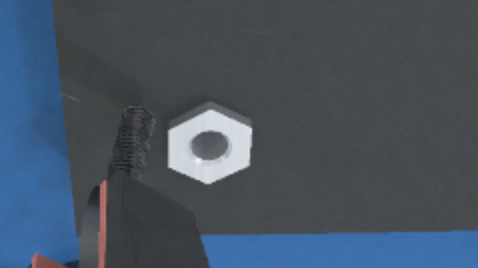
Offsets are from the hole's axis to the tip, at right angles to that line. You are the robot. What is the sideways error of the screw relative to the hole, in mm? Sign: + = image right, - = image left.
-10 mm
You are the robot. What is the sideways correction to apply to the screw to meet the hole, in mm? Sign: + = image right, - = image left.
+10 mm
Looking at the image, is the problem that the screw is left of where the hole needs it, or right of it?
It's left of it.
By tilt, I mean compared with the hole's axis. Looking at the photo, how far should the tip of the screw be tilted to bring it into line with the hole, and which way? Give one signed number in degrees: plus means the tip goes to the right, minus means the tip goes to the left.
-11.1°
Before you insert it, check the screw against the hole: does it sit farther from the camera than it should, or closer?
Closer
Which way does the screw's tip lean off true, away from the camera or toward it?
Toward
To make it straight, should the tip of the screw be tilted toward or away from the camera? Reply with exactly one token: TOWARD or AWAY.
AWAY
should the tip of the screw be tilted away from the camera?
yes
